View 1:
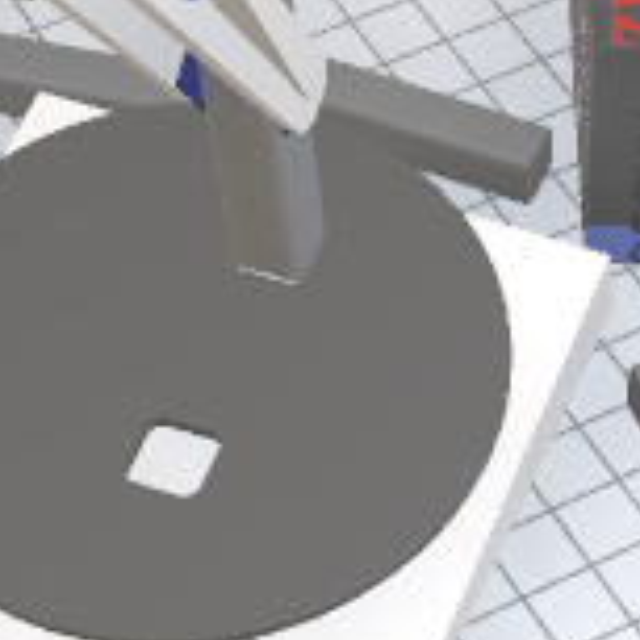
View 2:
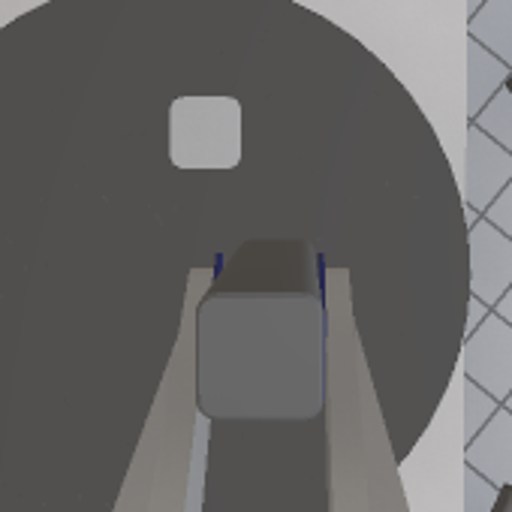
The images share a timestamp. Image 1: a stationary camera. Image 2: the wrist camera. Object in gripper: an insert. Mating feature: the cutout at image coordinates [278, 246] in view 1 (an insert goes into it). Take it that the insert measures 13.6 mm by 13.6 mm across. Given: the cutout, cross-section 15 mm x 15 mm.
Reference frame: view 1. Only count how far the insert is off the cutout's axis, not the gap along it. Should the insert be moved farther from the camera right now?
Yes
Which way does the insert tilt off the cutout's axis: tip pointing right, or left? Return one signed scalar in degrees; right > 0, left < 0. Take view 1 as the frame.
0
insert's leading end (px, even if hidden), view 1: (279, 246)
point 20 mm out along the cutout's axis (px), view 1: (268, 183)
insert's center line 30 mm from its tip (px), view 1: (262, 140)
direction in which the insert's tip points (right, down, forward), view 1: [-0.01, 0.49, 0.87]
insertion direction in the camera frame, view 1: [-0.01, 0.49, 0.87]
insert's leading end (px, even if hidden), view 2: (276, 277)
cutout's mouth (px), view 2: (204, 132)
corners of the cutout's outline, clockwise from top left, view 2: (168, 96), (240, 96), (240, 168), (168, 168)
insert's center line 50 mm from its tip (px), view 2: (269, 310)
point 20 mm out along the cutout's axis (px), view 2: (197, 130)
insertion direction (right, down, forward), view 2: [0.00, -0.06, 1.00]
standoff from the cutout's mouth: 40.9 mm
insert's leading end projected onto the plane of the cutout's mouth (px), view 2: (279, 260)
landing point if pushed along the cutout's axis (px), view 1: (300, 374)
